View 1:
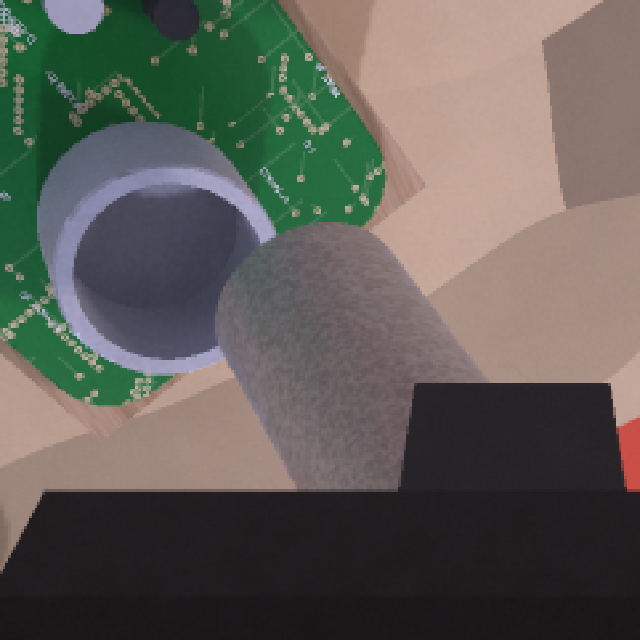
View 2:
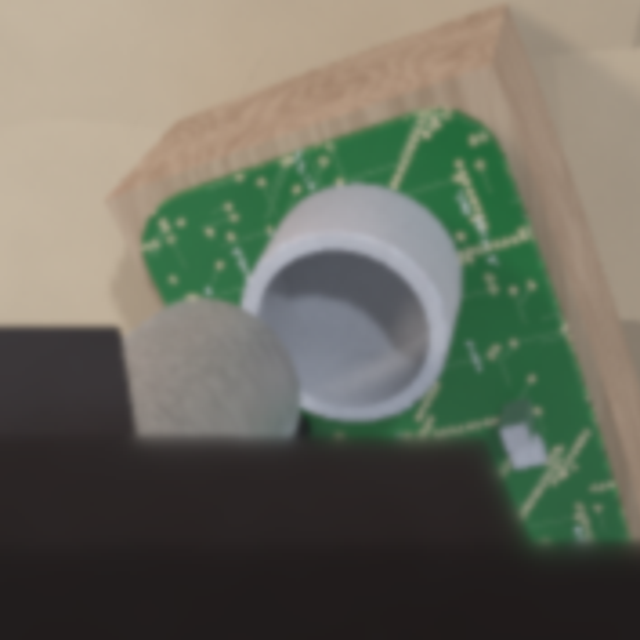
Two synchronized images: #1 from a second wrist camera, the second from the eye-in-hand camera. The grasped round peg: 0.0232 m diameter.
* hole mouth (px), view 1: (172, 275)
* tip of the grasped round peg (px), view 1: (311, 308)
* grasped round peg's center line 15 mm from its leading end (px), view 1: (361, 386)
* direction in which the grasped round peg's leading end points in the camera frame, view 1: [-0.46, -0.67, 0.58]
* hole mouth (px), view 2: (342, 330)
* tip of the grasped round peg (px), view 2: (211, 389)
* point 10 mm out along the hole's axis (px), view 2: (327, 367)
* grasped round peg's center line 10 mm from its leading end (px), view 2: (182, 417)
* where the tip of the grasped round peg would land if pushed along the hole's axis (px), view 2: (249, 319)
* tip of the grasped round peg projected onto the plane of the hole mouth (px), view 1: (270, 246)
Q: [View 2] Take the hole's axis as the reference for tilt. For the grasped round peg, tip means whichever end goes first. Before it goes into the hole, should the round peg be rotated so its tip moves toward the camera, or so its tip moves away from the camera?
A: It should be rotated so its tip moves toward the camera.
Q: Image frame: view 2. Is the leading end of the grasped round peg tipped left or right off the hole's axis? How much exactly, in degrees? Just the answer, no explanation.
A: 7.2 degrees right
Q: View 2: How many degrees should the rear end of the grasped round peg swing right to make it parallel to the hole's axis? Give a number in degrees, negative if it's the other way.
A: 7.2
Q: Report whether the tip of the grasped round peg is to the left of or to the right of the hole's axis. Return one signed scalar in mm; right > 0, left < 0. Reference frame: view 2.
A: -12
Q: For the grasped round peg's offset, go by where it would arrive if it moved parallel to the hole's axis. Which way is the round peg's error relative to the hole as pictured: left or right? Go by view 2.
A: Left
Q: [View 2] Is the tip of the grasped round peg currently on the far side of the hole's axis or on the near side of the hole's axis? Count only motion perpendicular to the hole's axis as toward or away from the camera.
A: far side
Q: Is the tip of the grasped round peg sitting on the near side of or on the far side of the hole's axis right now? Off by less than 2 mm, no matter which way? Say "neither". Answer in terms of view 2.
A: far side
